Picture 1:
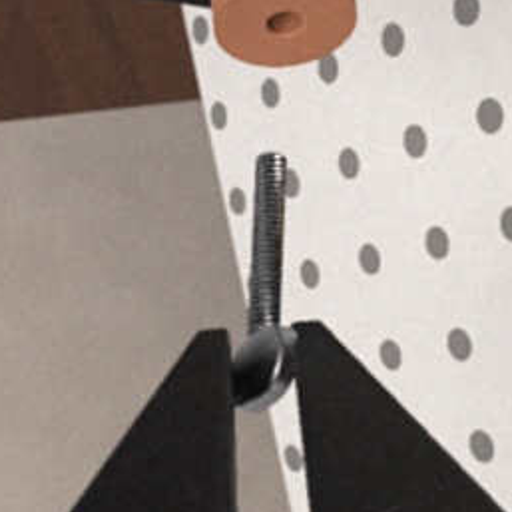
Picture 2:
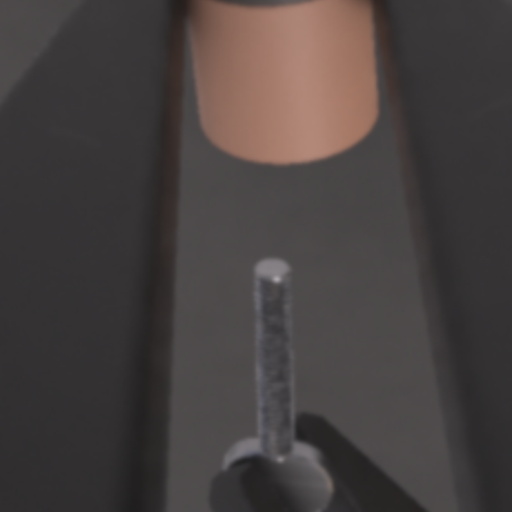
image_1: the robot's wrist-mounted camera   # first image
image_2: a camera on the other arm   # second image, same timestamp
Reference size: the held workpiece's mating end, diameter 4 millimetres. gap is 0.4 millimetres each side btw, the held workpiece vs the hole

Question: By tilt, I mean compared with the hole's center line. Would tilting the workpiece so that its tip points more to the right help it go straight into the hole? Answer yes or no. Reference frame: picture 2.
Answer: no
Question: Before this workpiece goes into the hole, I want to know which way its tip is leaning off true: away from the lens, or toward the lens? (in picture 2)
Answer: Away from the lens
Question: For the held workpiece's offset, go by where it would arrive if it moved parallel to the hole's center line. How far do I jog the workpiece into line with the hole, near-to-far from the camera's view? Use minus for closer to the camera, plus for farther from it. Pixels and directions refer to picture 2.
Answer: +1 mm
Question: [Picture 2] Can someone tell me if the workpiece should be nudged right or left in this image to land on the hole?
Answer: It should be nudged right.
